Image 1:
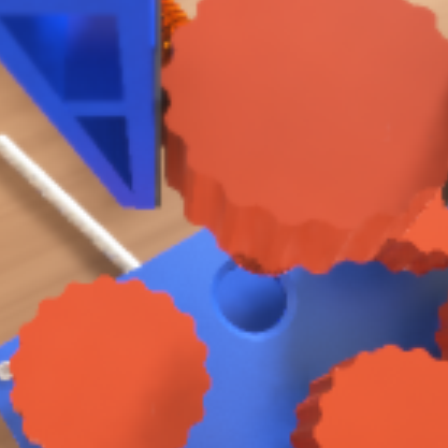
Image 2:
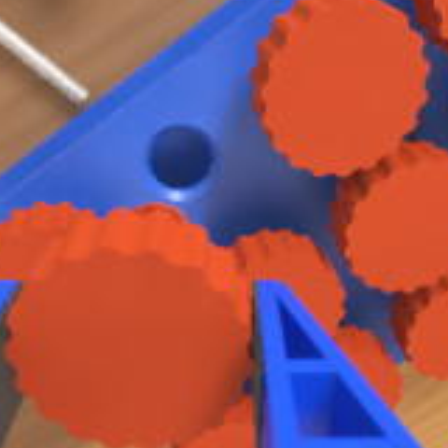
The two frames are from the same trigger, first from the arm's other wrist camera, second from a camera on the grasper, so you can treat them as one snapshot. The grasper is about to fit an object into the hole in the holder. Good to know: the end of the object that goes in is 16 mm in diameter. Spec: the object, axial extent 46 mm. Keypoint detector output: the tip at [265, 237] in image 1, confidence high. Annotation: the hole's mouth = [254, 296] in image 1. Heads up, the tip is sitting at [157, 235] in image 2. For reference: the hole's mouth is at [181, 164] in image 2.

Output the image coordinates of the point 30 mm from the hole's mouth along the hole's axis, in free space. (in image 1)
[295, 255]
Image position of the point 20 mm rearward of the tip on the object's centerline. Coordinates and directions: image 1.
[282, 186]
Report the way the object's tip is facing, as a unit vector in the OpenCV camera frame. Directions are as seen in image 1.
[0.00, 0.34, 0.94]
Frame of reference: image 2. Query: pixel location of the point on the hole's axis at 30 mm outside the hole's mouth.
[193, 213]
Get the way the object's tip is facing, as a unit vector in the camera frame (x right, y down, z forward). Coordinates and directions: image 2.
[0.00, -0.55, 0.84]
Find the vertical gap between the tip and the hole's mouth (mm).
39.5
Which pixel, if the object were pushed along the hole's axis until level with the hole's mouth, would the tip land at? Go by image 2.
[147, 166]
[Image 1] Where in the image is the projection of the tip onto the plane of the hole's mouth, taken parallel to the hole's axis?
[217, 295]
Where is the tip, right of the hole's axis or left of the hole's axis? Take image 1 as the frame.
Left
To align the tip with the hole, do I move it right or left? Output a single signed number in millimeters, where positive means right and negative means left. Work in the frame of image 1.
9.0
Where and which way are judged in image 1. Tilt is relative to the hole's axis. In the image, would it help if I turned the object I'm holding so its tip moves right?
No
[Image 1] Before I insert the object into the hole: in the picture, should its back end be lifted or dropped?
Dropped
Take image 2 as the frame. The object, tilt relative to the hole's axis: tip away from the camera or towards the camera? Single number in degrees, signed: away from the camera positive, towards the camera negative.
4.5
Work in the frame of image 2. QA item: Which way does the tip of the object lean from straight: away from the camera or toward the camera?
The tip leans 4.5° away from the camera.
